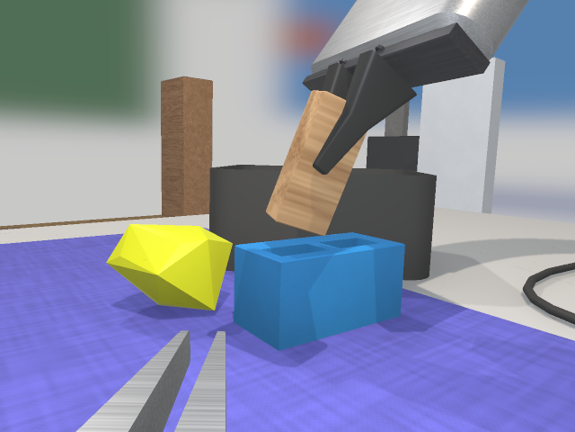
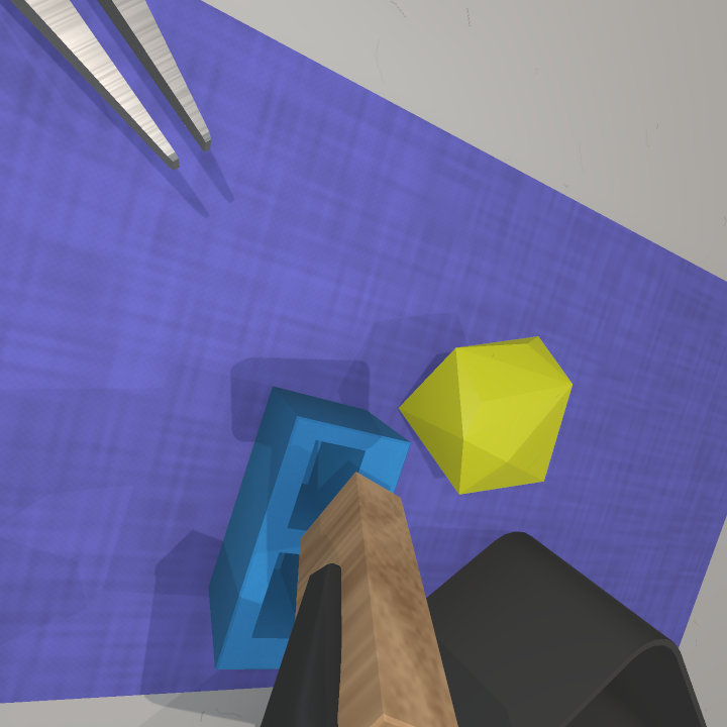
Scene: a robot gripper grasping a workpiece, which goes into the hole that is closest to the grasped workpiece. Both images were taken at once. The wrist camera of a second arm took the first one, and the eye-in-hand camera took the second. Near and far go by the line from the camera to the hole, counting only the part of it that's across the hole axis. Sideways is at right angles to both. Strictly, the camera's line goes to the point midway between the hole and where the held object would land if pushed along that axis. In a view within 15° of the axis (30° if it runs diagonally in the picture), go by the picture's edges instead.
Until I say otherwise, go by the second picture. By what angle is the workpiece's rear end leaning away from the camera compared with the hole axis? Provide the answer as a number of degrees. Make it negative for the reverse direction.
0
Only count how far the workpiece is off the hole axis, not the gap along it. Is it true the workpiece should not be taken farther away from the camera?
Yes
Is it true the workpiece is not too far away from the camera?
No
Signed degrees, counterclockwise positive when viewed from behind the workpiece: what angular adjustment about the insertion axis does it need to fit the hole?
+15
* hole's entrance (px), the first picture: (295, 249)
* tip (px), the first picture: (294, 224)
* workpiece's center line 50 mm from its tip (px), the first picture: (332, 128)
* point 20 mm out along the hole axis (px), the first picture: (296, 208)
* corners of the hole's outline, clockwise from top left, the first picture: (260, 249), (307, 243), (329, 250), (281, 256)
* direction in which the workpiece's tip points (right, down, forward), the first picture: [-0.36, 0.92, 0.14]
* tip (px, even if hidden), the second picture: (350, 517)
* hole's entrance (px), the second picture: (327, 488)
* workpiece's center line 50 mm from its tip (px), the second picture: (364, 695)
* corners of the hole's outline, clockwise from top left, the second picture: (315, 440), (365, 450), (337, 534), (287, 528)
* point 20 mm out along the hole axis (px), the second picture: (348, 520)
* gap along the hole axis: 11 mm
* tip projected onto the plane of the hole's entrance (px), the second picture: (337, 499)
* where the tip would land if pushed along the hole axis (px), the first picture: (293, 247)
